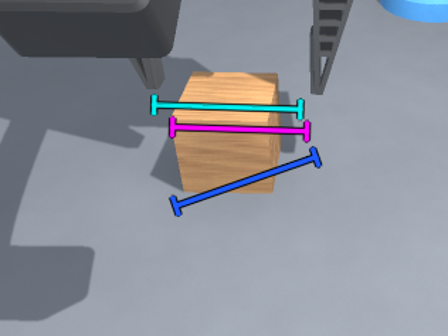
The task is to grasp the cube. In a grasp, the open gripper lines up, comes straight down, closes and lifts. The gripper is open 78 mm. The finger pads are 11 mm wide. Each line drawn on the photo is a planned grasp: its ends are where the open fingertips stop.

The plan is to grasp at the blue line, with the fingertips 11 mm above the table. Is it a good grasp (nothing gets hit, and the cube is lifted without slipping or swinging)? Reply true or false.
false
